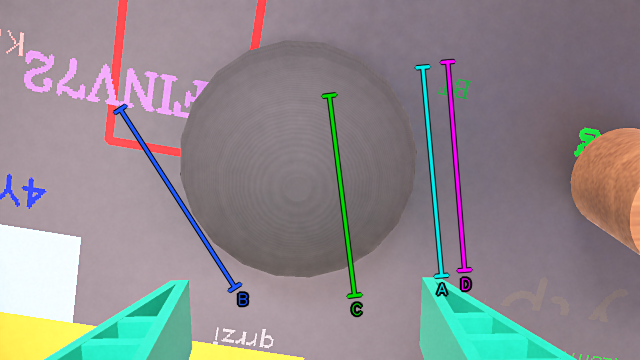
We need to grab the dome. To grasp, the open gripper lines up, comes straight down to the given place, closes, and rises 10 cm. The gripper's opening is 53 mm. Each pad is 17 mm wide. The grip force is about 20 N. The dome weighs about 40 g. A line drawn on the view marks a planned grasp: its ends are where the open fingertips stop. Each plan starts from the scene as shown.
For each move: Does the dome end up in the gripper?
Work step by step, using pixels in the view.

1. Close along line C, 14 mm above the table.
Open fingertips: (329, 95) and (354, 295)
Way in: a finger hits the dome at (294, 106).
Answer: No.

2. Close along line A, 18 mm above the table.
Open fingertips: (422, 67) and (441, 275)
Way in: clear.
The fingers overlap it by 2 mm from their tips.
They only catch its edge, so the first finger pushes it aside.
Answer: No.
